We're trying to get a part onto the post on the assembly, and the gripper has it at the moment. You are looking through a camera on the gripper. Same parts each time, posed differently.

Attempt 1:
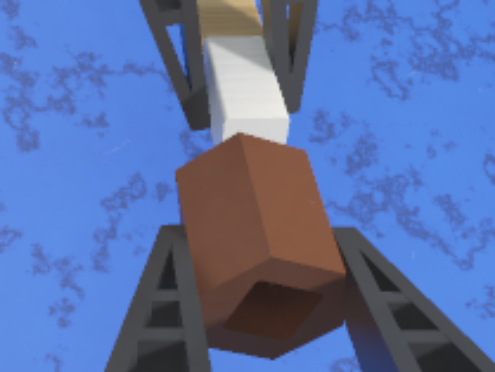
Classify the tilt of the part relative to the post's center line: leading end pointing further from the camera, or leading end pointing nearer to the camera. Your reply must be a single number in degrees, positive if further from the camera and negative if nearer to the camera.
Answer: -2.8
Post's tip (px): (253, 144)
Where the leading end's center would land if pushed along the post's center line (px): (231, 145)
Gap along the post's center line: 12 mm

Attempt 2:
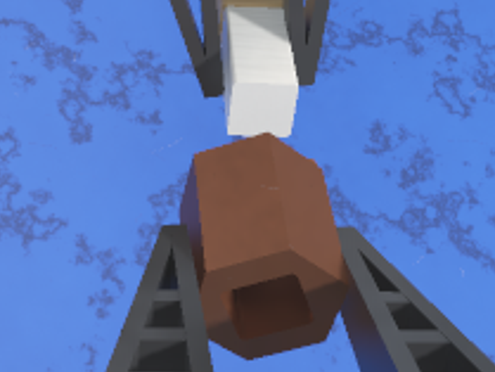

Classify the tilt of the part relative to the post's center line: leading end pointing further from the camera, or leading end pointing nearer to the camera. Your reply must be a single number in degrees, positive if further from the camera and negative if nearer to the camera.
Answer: -1.1

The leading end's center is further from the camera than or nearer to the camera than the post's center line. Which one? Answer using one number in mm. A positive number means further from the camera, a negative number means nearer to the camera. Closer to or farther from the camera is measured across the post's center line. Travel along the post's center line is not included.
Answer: 5
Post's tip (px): (262, 110)
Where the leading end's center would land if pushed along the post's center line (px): (242, 133)
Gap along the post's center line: 17 mm

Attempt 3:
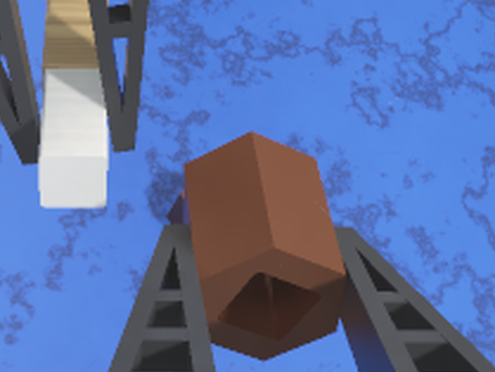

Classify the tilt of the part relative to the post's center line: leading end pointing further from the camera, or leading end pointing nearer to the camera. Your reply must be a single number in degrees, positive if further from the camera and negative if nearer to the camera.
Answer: 0.3

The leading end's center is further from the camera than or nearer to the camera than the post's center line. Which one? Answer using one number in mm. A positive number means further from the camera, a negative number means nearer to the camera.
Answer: 2
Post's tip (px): (73, 182)
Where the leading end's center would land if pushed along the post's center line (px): (246, 180)
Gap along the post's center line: 2 mm
